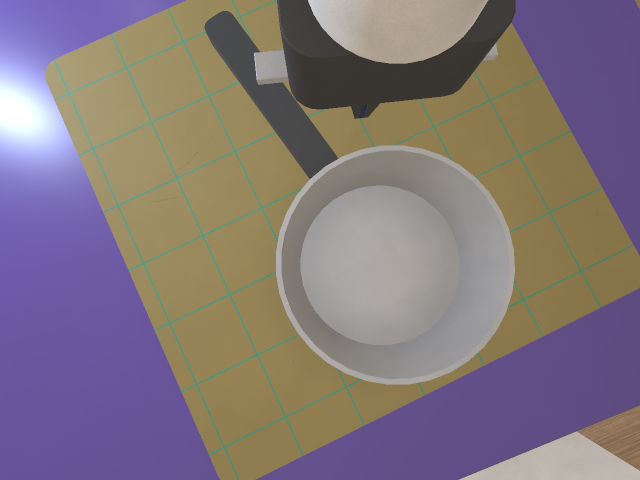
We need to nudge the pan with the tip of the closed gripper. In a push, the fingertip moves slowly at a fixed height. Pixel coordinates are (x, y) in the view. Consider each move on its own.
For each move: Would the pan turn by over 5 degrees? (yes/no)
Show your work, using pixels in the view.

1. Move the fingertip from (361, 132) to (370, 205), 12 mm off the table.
Center of mass: (378, 254)
The line of the push goes through the center of mass.
That leaves almost no lever to turn it.
Answer: no

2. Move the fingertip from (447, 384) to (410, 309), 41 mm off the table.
Center of mass: (378, 254)
Looking along the push, its line passes 1 mm right of the center of mass.
That leaves almost no lever to turn it.
Answer: no

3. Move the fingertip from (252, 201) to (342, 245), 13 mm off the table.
Center of mass: (378, 254)
Looking along the push, its line passes 4 mm right of the center of mass.
That leaves almost no lever to turn it.
Answer: no

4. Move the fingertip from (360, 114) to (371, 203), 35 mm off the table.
Center of mass: (378, 254)
Looking along the push, its line passes 2 mm right of the center of mass.
That leaves almost no lever to turn it.
Answer: no
